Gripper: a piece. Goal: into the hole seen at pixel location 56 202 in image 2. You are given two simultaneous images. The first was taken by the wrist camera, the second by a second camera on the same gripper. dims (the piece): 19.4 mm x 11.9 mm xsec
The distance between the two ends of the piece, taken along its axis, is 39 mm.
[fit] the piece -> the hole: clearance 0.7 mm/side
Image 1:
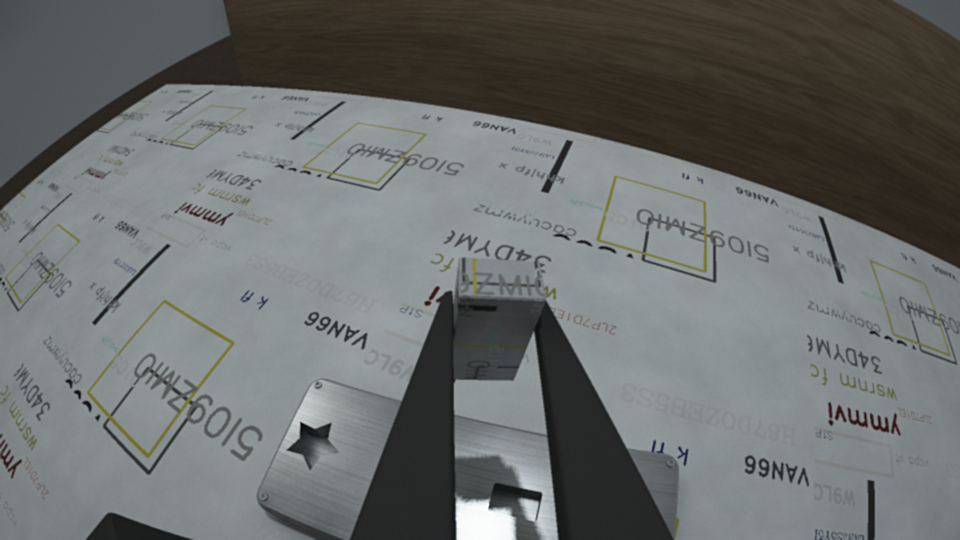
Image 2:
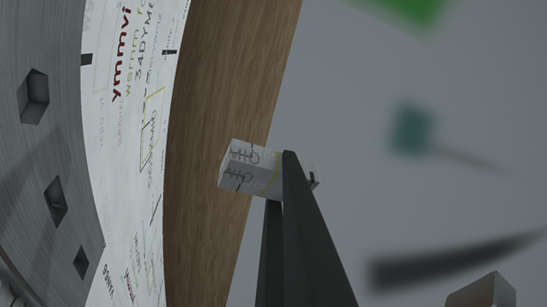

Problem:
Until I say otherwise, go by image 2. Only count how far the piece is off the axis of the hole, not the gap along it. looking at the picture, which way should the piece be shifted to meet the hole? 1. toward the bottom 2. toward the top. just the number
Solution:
1

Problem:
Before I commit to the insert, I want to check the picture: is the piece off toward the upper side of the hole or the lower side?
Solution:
It's off toward the upper side in the picture.

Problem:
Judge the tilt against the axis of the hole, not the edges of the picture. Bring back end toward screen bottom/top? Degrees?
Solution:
Toward screen top, 5.5°

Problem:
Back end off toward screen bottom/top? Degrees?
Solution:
Toward screen bottom, 5.5°

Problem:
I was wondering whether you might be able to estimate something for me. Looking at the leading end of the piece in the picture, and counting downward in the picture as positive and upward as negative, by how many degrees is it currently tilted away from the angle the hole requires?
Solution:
-5.5°

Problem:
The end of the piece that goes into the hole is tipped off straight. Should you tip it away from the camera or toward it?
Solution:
away

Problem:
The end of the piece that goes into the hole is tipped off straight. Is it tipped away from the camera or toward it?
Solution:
toward

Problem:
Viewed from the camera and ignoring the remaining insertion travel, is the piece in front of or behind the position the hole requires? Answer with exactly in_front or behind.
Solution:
behind

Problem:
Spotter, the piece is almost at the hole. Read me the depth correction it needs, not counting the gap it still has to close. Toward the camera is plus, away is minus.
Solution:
+1.9 mm
